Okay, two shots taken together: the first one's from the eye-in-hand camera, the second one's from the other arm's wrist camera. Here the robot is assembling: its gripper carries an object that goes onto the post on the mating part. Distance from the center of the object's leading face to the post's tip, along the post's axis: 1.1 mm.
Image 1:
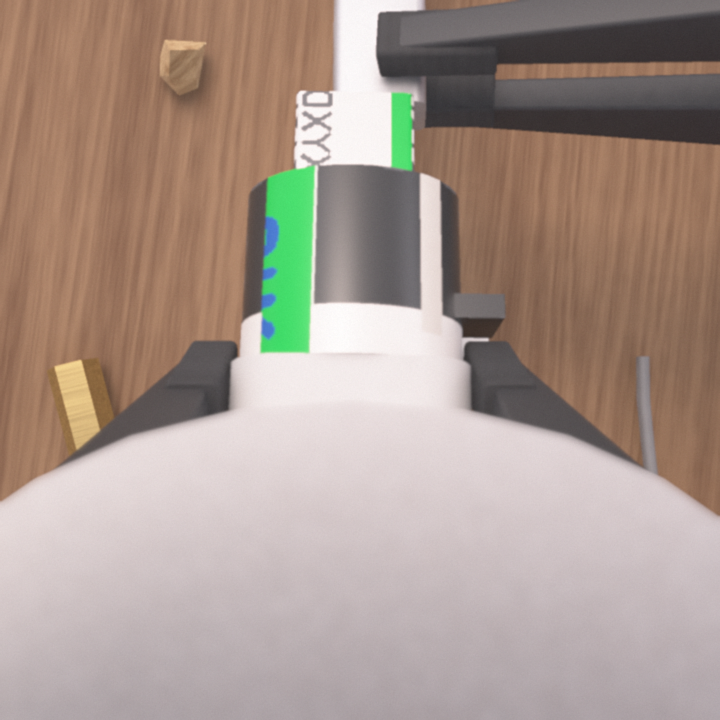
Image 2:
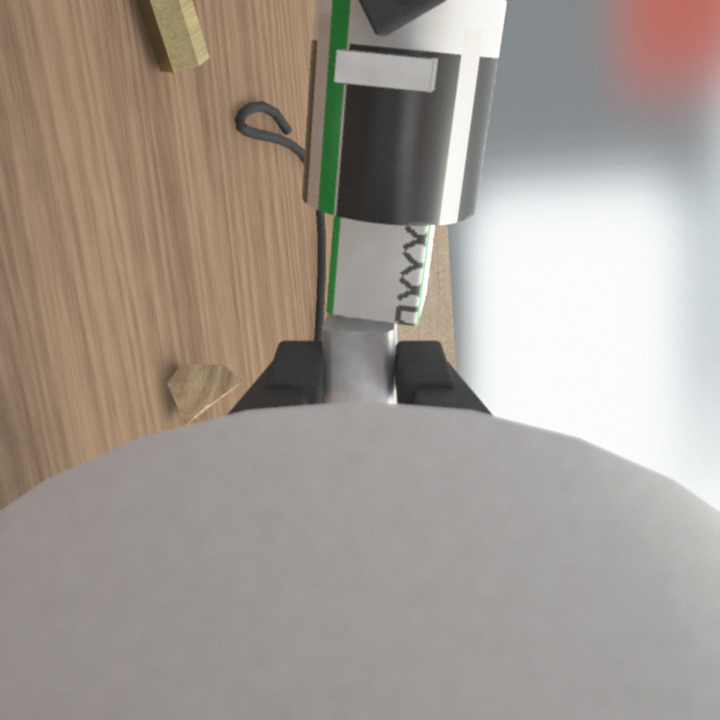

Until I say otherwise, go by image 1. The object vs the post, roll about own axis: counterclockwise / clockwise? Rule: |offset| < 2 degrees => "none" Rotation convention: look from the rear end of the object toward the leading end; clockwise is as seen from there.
clockwise
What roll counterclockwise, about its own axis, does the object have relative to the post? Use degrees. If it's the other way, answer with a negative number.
-4
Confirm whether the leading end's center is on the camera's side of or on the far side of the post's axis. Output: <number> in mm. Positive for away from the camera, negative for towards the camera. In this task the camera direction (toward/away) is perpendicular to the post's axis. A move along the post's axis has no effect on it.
-3.0
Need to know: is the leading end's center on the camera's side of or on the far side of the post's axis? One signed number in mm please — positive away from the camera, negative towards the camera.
-3.0
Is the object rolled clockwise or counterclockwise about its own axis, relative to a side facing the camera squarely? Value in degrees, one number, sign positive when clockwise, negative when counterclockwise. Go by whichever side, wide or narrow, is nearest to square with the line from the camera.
0
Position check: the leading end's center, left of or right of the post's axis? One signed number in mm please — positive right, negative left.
-5.6
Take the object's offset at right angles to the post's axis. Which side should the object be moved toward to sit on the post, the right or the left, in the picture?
right
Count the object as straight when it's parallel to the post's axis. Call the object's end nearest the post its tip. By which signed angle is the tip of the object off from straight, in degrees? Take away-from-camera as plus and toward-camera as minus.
+5°
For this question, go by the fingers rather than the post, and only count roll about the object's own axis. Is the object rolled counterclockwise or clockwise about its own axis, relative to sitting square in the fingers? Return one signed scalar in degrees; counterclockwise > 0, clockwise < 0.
0
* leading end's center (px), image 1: [355, 115]
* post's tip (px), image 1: [379, 117]
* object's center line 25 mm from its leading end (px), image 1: [353, 217]
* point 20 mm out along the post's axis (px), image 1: [379, 200]
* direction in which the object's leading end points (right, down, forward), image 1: [0.01, -0.97, 0.25]
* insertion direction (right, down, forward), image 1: [0.01, -0.99, 0.16]
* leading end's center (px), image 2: [378, 302]
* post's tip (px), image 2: [361, 314]
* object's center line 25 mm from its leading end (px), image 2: [391, 185]
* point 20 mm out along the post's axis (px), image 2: [361, 219]
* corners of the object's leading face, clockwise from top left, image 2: [345, 280], [426, 291], [417, 327], [324, 314]
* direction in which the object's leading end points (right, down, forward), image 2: [-0.09, 0.92, 0.38]
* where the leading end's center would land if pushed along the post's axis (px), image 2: [378, 307]
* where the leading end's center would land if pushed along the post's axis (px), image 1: [355, 110]
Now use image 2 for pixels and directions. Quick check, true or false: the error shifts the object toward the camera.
False
